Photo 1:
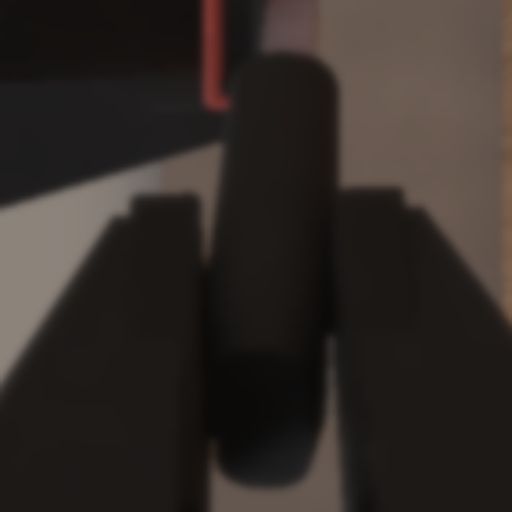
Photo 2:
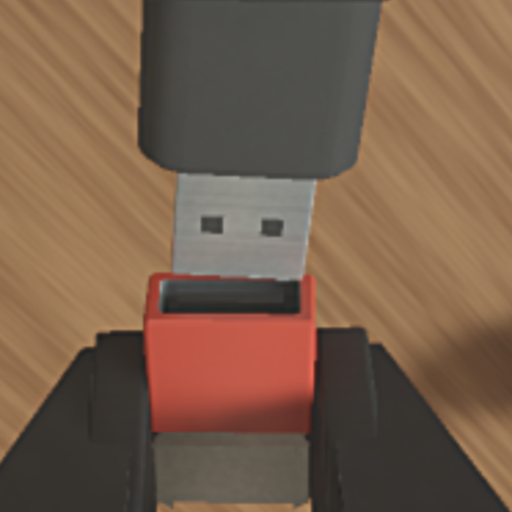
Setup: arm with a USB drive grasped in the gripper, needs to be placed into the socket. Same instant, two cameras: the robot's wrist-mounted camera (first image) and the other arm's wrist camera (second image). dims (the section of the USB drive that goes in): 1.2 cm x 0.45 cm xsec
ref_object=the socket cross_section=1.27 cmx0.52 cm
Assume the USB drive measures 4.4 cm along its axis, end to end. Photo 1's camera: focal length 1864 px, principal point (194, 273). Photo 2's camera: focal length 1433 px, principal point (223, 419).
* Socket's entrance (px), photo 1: (249, 39)
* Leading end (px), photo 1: (294, 50)
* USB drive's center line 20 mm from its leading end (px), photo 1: (280, 200)
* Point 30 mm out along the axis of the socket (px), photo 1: (225, 247)
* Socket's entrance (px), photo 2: (230, 296)
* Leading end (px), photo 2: (236, 263)
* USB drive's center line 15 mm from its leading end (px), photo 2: (250, 119)
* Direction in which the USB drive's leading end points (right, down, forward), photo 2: [-0.07, 0.74, 0.67]
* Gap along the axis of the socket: 0.7 mm
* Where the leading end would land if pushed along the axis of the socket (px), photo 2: (236, 269)
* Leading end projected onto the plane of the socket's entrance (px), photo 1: (294, 45)
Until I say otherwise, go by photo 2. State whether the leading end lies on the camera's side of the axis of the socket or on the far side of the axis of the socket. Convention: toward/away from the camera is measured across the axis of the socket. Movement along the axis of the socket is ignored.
Far side
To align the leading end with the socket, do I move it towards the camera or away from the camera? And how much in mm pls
4.1 mm towards
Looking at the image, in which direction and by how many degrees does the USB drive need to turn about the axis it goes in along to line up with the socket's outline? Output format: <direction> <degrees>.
clockwise 3
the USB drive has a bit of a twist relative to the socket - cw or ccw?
ccw
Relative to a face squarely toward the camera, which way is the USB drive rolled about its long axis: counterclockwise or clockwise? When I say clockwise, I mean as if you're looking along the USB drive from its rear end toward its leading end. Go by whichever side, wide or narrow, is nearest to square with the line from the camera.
Counterclockwise
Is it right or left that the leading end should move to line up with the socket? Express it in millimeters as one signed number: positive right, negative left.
-0.6
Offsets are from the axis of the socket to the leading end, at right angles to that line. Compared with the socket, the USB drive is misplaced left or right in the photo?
Right
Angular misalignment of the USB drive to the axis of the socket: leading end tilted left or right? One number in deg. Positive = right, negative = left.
-5
